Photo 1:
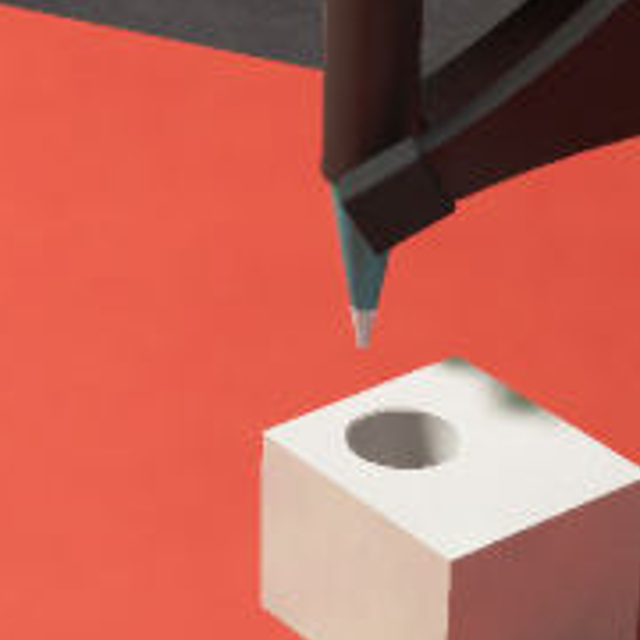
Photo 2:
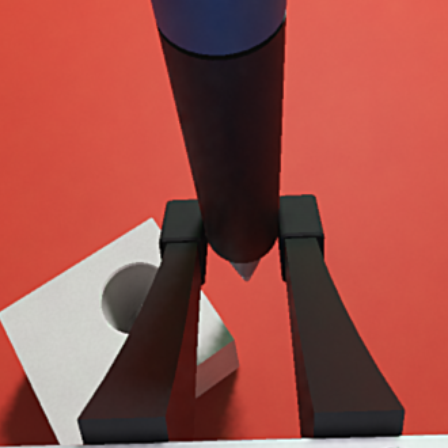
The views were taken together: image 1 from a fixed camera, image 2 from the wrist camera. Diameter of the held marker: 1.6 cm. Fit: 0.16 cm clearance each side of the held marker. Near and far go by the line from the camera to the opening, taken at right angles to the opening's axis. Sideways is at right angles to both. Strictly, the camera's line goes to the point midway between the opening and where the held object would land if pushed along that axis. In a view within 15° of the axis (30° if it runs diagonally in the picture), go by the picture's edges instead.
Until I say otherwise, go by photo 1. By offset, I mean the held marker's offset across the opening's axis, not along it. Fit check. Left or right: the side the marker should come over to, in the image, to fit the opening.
Right
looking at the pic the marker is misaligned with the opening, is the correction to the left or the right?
to the right
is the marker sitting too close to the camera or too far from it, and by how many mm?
too far from the camera, 29 mm
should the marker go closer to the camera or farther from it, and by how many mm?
closer to the camera, 29 mm
